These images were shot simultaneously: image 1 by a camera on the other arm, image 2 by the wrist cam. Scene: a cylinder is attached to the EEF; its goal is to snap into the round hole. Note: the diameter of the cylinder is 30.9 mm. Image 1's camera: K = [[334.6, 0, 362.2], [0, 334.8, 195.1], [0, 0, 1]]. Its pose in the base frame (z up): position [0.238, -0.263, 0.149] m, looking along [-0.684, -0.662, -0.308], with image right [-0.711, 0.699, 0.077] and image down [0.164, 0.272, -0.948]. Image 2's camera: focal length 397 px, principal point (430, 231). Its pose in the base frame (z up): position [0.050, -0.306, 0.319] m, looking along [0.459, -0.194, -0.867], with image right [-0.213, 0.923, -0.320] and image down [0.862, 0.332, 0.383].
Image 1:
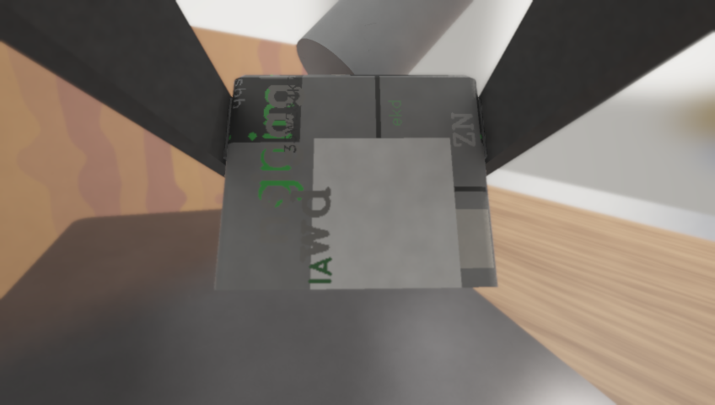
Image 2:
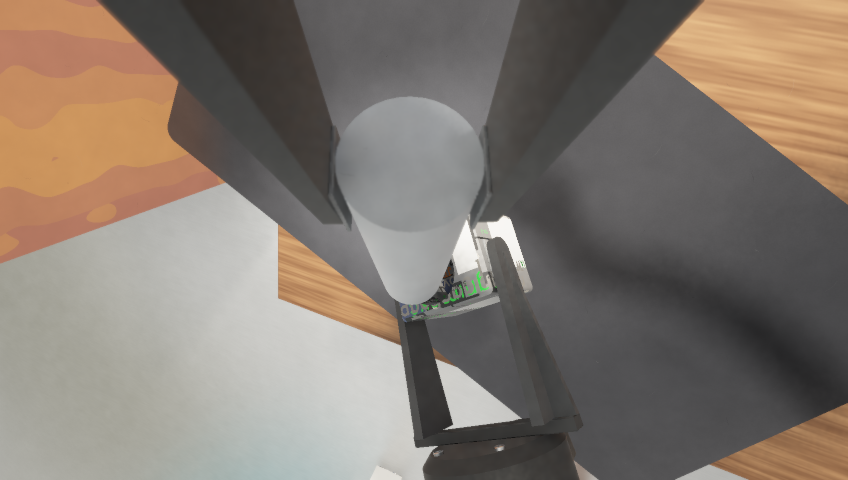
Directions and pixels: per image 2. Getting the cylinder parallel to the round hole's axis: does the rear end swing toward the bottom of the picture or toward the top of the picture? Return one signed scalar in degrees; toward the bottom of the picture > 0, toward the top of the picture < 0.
10
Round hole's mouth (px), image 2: (428, 274)
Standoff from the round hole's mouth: 10.1 mm
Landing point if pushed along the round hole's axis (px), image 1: (333, 111)
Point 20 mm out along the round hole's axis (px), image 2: (404, 273)
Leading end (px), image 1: (334, 82)
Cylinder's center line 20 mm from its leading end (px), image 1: (375, 38)
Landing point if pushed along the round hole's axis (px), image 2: (423, 275)
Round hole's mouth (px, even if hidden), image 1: (344, 111)
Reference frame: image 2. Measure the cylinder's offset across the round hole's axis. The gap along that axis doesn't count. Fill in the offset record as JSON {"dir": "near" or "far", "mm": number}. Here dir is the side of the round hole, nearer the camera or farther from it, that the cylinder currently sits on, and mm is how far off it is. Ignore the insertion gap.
{"dir": "far", "mm": 3.3}
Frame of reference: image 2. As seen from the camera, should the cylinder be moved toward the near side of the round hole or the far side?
near
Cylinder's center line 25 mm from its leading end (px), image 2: (411, 265)
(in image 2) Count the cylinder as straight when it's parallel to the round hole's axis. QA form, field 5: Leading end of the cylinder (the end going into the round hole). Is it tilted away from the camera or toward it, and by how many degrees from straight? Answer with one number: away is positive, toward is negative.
39°
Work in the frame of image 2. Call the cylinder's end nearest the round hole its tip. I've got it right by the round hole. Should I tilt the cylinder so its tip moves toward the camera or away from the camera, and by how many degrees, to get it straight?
Tip toward the camera, 39°
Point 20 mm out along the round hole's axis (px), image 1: (344, 53)
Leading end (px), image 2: (412, 275)
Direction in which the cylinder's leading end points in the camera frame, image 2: [-0.04, 0.28, 0.96]
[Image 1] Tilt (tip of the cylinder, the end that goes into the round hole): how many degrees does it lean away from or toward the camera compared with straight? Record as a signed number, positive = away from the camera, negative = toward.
5°
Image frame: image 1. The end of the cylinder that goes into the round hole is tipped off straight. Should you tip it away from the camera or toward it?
toward
